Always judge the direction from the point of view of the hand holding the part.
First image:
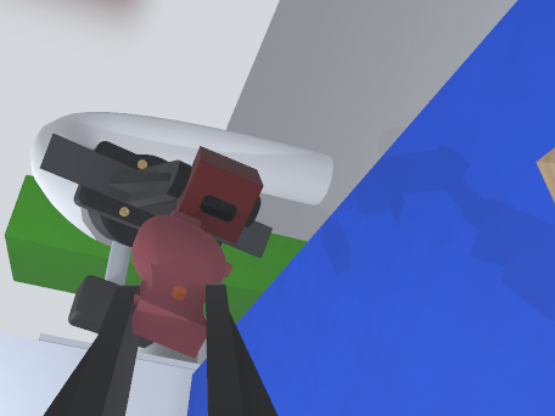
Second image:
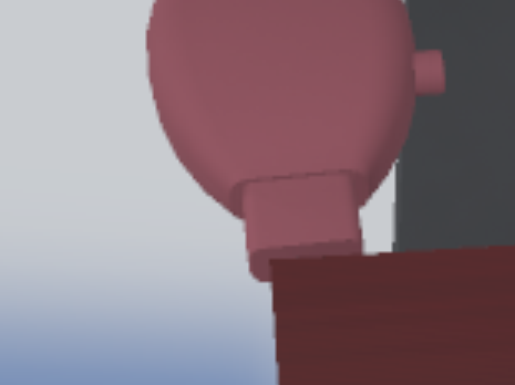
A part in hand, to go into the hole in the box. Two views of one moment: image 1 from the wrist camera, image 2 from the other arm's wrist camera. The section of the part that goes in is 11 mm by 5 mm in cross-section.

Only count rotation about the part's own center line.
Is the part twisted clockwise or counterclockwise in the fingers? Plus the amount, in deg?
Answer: 26° clockwise
